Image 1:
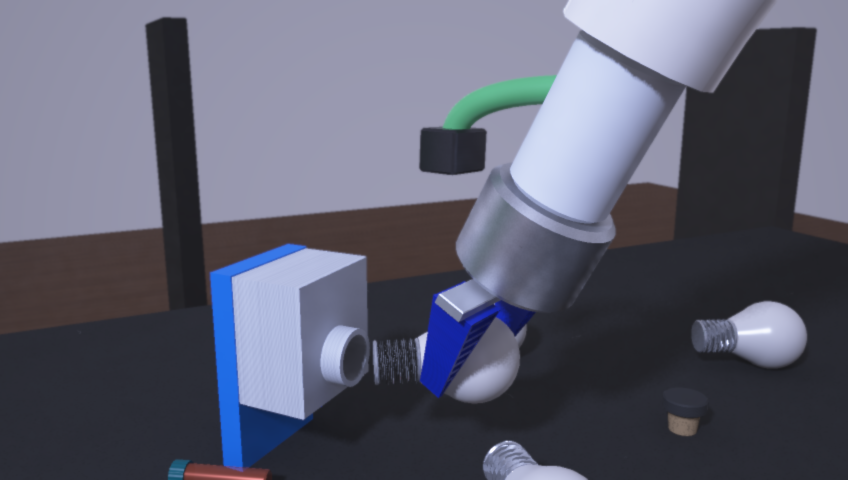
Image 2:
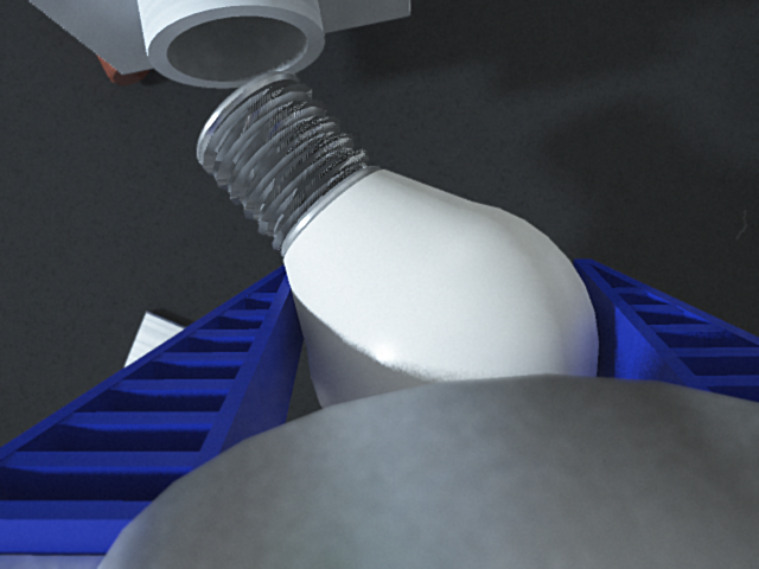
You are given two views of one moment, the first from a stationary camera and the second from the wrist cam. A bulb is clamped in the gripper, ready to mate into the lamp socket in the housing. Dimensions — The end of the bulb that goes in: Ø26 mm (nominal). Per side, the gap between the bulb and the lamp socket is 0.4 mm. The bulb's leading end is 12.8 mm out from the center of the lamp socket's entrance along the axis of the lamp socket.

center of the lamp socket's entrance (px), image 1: [355, 357]
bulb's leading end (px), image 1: [373, 362]
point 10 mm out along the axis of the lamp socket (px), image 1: [370, 360]
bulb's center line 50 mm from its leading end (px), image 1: [461, 357]
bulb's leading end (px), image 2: [247, 119]
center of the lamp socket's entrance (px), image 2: [239, 52]
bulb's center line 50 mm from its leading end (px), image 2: [421, 312]
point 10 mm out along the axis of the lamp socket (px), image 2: [248, 103]
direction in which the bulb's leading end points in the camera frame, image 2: [-0.67, -0.74, 0.06]
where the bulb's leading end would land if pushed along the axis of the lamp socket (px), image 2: [235, 54]
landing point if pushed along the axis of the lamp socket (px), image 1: [354, 358]
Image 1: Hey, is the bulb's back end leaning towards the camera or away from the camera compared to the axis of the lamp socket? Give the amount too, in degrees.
away, 28 deg
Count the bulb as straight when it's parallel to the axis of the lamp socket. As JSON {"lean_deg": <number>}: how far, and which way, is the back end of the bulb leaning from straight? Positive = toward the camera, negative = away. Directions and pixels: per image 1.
{"lean_deg": -28}
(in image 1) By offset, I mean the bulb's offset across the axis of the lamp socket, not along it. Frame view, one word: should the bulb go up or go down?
up
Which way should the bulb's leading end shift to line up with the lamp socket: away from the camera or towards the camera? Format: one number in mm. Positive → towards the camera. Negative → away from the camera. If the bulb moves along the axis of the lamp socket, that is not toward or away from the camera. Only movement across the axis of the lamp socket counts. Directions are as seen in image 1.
-0.6
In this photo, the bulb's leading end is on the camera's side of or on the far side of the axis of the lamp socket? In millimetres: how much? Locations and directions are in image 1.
camera's side, 0.6 mm
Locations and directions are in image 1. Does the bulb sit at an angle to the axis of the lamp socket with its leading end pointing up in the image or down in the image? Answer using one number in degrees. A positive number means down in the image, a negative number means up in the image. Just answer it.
15
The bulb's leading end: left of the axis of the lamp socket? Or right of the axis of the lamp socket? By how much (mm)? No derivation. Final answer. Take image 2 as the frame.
left, 0.7 mm
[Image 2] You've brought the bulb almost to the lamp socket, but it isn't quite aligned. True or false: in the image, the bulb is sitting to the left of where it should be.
True
